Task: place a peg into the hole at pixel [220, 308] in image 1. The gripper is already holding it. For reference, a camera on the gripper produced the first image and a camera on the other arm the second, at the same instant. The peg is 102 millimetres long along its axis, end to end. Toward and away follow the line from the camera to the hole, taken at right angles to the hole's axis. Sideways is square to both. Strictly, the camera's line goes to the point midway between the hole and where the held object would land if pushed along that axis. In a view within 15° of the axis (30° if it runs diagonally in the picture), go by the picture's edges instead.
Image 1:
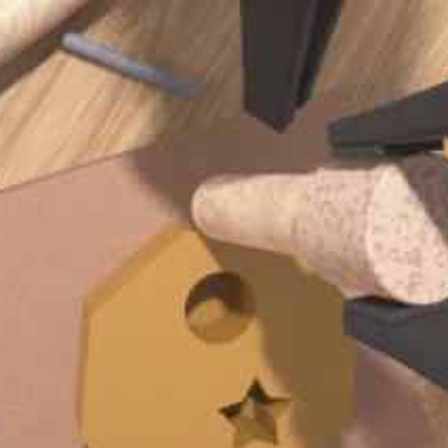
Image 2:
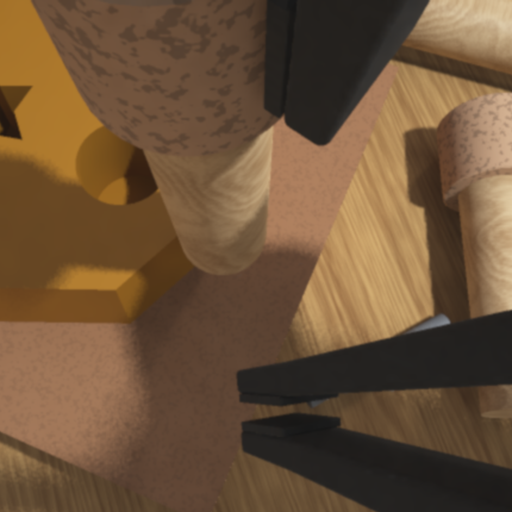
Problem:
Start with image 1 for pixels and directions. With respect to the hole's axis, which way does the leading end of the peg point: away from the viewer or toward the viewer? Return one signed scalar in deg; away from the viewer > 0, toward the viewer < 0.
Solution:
-6

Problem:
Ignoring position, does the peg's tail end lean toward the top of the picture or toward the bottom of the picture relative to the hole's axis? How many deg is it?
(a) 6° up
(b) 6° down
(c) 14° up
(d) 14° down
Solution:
a

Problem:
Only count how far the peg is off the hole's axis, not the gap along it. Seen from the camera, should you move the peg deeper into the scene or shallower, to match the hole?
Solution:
Deeper
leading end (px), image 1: (222, 207)
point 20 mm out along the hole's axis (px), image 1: (238, 322)
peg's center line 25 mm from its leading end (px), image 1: (257, 210)
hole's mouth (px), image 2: (122, 162)
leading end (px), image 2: (222, 232)
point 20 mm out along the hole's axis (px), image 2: (109, 114)
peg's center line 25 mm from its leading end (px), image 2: (216, 193)
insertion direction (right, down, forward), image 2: [0.00, 0.25, 0.97]
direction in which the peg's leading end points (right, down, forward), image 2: [0.07, 0.12, 0.99]
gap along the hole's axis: 4.2 mm
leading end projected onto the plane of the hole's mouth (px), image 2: (222, 240)
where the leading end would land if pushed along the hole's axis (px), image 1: (219, 206)
